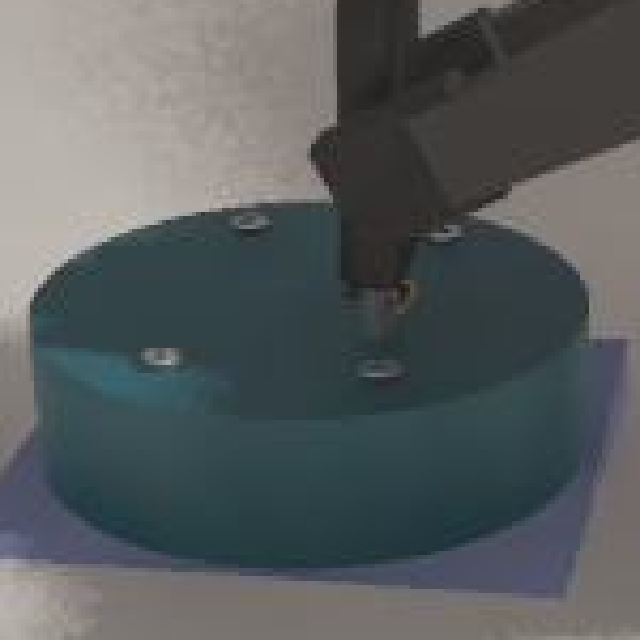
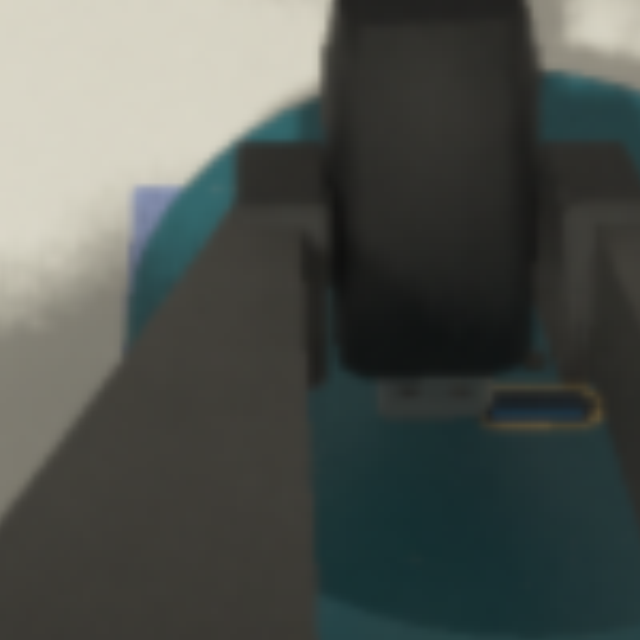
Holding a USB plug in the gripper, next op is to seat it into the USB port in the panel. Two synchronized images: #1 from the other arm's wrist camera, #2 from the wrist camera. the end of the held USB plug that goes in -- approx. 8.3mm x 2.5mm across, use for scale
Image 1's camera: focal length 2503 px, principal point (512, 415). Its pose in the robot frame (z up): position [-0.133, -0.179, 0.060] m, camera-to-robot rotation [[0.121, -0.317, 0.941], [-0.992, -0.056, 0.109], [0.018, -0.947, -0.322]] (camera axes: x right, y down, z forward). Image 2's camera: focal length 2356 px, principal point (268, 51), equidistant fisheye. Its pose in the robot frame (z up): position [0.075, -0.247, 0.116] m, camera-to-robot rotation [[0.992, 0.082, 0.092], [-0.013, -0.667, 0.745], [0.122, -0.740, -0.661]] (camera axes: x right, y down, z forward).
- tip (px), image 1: (381, 323)
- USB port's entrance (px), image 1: (393, 297)
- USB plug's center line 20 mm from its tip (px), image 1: (379, 140)
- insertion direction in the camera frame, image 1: [0.00, 0.90, 0.43]
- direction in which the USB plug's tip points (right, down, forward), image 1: [-0.02, 0.87, 0.49]
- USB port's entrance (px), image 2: (538, 407)
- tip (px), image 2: (433, 407)
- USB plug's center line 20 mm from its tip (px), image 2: (432, 219)
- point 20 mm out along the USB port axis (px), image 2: (562, 215)
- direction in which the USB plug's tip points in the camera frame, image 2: [0.06, 0.73, 0.68]
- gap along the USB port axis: 0.4 mm
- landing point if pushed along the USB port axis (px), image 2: (433, 410)
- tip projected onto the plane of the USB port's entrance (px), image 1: (381, 327)

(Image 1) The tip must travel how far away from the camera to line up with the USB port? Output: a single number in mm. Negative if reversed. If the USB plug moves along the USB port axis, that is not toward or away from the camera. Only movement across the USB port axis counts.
7.5

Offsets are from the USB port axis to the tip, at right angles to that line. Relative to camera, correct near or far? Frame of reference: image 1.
Far

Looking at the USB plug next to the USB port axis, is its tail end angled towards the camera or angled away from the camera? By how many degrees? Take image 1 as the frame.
3° towards

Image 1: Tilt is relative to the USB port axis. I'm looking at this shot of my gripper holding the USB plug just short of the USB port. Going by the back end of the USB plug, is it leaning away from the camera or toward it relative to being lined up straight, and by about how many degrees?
Toward the camera, 3°

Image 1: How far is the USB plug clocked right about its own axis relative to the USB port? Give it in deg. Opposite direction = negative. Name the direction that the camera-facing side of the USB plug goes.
0
